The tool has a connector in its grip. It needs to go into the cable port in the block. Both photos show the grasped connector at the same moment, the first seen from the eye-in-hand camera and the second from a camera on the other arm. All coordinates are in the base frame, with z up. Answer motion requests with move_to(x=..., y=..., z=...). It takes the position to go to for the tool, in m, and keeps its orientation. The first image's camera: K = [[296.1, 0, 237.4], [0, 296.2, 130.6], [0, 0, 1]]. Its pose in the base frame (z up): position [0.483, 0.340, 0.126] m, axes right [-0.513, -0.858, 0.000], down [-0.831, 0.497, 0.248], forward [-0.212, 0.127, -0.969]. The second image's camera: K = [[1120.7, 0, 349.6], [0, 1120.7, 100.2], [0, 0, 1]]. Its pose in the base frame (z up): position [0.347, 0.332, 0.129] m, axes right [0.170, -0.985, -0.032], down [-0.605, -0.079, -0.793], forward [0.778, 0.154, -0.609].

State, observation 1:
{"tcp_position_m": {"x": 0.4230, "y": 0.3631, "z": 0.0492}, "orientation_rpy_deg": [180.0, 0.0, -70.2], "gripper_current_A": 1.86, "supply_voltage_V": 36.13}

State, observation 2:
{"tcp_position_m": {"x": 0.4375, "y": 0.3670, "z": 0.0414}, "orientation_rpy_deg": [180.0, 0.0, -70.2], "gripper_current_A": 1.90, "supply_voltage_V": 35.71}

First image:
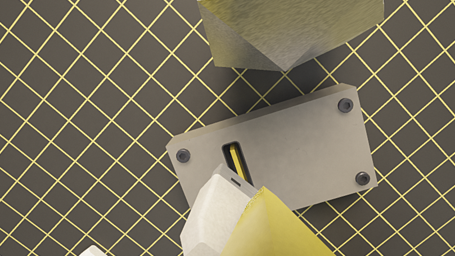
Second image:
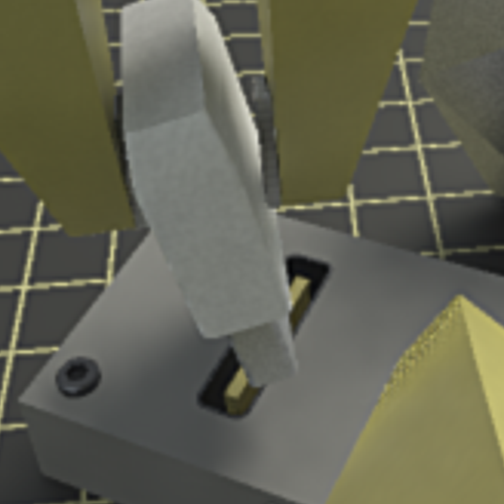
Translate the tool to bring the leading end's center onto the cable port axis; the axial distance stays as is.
move_to(x=0.4400, y=0.3675, z=0.0414)

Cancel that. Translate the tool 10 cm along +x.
move_to(x=0.5375, y=0.3670, z=0.0414)
